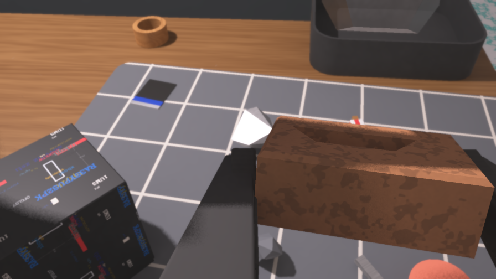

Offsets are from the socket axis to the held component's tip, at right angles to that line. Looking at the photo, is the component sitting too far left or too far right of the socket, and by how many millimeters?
Too far right, 1.5 mm

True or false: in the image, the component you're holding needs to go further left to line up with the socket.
True

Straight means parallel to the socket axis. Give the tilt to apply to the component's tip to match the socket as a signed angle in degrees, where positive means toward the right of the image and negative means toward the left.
-3.0°

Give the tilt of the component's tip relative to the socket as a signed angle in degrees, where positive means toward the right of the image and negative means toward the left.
+3.0°

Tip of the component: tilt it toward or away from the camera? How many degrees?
Away, 12.6°

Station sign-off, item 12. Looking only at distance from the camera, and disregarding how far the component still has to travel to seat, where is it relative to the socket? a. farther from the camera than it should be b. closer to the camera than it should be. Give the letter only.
a
